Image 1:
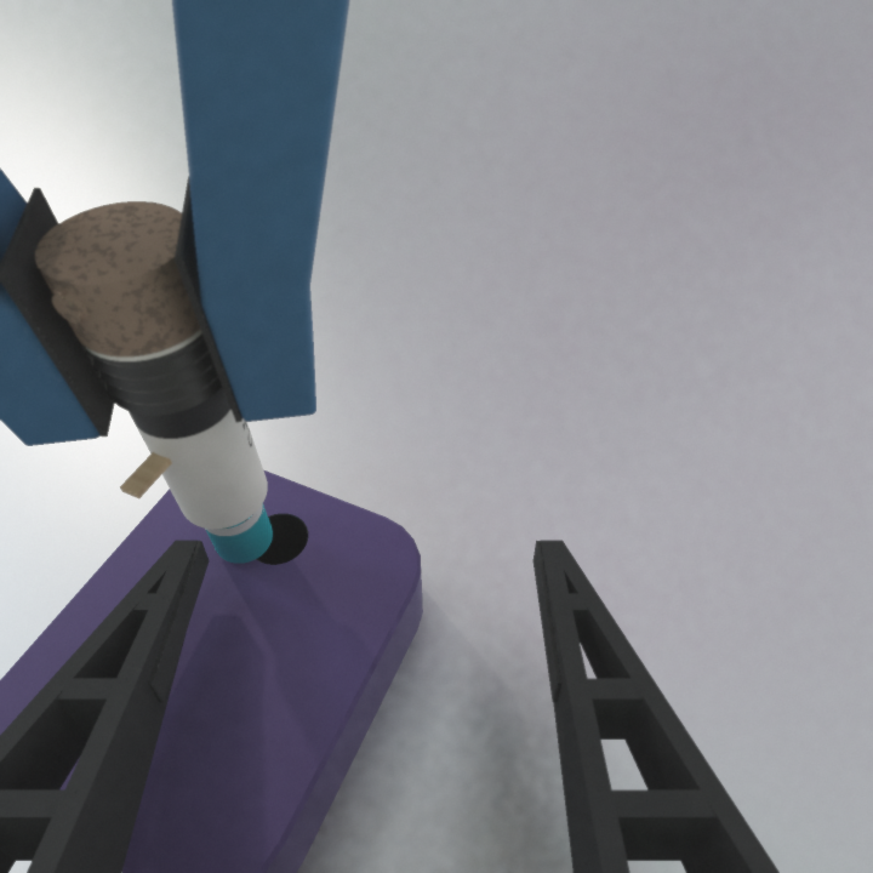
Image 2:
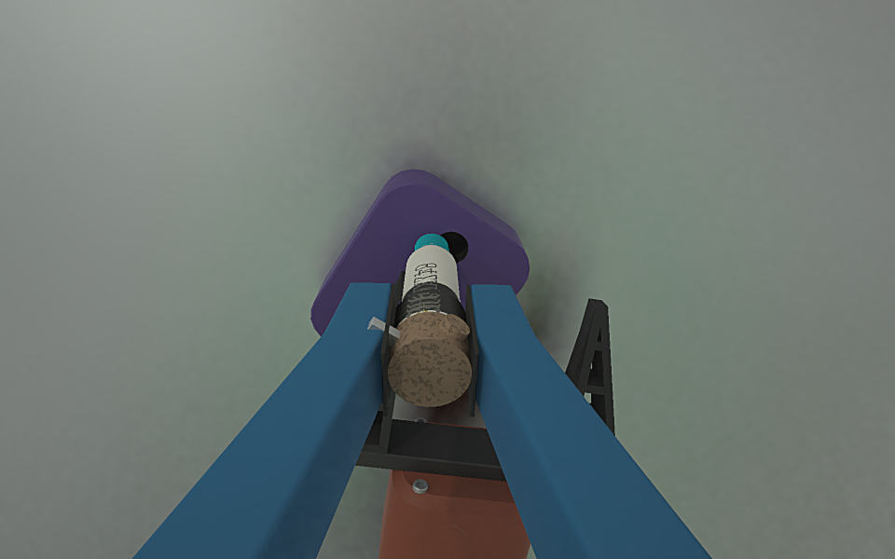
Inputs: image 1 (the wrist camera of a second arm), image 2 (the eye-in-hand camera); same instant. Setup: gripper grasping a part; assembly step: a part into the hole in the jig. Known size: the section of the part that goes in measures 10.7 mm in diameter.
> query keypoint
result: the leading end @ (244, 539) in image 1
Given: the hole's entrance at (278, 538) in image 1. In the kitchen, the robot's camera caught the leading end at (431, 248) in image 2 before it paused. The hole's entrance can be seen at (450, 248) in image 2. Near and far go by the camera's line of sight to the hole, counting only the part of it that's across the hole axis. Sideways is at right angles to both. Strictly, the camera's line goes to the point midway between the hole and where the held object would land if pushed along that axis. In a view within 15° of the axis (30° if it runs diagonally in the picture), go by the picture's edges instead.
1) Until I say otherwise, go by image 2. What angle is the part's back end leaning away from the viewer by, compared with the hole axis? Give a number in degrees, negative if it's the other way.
0
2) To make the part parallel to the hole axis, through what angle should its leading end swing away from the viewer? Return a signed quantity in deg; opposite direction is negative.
0
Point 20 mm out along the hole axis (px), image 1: (255, 474)
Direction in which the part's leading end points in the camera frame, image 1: [0.00, 0.65, 0.76]
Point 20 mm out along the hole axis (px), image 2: (453, 275)
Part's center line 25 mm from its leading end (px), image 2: (431, 284)
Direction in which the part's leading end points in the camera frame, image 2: [-0.02, -0.45, 0.89]
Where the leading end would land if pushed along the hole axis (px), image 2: (431, 247)
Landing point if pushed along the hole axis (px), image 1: (245, 541)
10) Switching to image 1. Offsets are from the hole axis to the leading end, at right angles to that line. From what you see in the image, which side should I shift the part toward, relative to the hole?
The right
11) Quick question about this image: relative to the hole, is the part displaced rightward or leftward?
It's displaced leftward.
